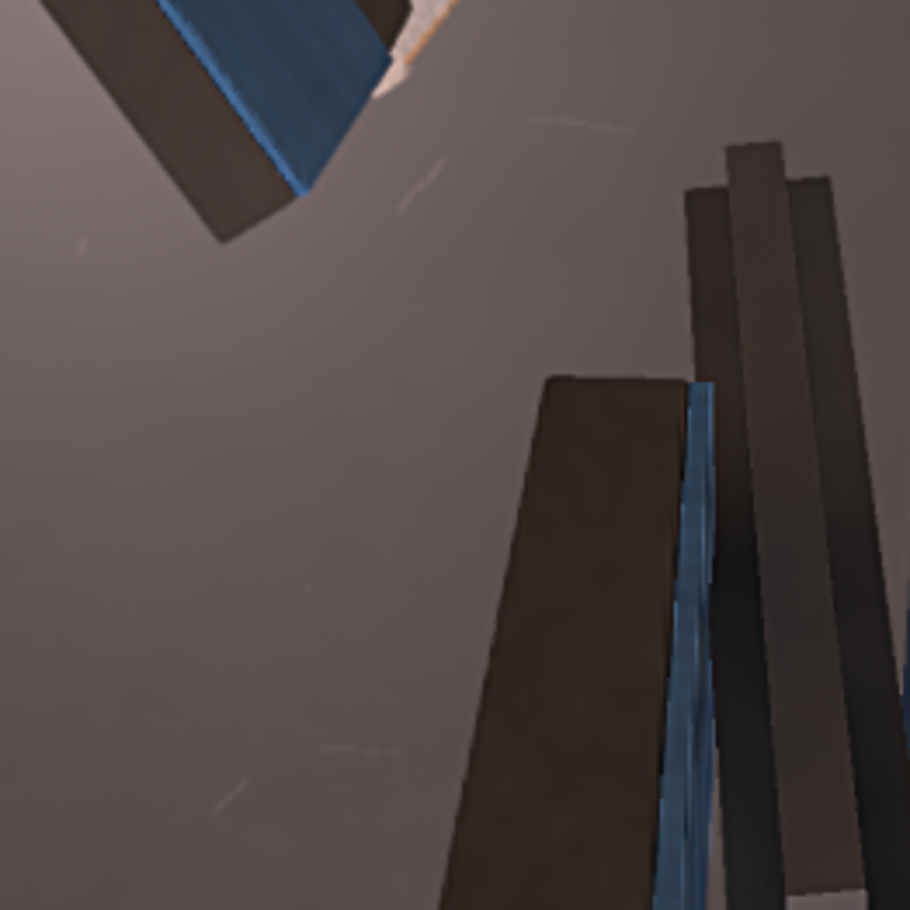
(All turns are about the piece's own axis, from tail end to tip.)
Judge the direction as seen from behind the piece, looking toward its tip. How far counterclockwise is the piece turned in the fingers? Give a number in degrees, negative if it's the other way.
5.0
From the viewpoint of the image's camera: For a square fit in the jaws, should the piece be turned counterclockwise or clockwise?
clockwise
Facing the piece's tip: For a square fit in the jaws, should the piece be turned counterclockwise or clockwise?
counterclockwise
